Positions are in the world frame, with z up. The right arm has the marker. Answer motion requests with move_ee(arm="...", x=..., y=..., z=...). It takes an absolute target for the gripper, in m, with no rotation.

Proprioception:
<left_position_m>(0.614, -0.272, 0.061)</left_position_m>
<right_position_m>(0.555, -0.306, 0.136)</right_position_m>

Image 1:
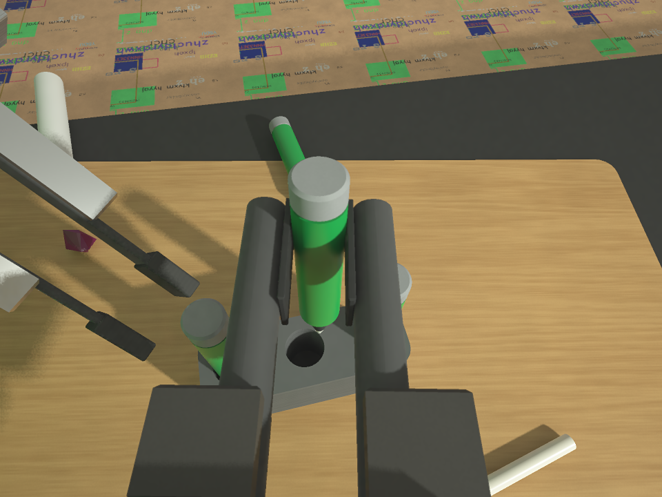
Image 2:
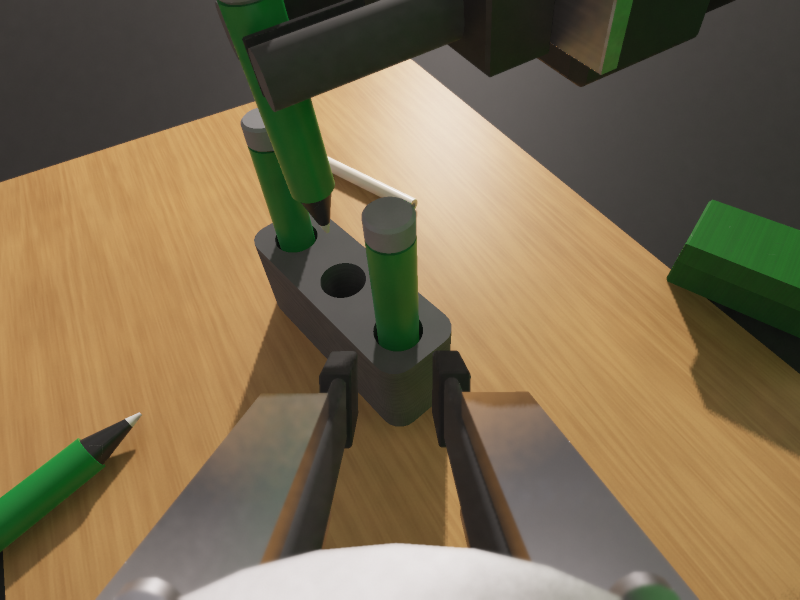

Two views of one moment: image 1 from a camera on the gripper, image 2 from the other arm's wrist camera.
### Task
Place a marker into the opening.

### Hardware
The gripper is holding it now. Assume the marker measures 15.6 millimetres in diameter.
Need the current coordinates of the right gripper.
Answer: (0.555, -0.306, 0.136)
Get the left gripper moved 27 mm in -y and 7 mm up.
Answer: move_ee(arm="left", x=0.614, y=-0.299, z=0.068)
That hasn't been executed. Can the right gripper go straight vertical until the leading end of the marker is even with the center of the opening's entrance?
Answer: move_ee(arm="right", x=0.555, y=-0.306, z=0.115)
